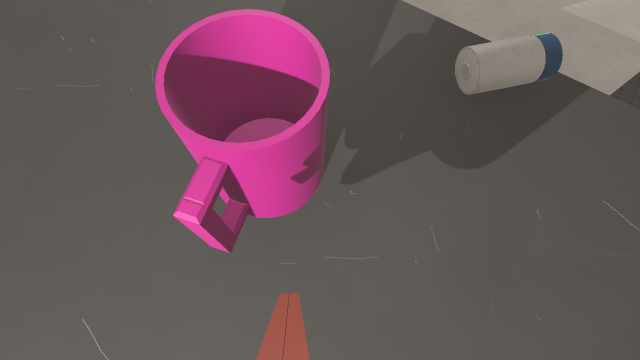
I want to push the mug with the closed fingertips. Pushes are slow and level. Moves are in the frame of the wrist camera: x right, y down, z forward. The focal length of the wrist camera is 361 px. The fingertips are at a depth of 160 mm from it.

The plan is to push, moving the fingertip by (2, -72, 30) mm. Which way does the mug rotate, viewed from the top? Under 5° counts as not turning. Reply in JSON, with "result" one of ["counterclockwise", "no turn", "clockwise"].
{"result": "counterclockwise"}

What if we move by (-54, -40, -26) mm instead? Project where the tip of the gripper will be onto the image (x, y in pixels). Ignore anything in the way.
(138, 210)

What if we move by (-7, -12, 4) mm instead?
(274, 268)
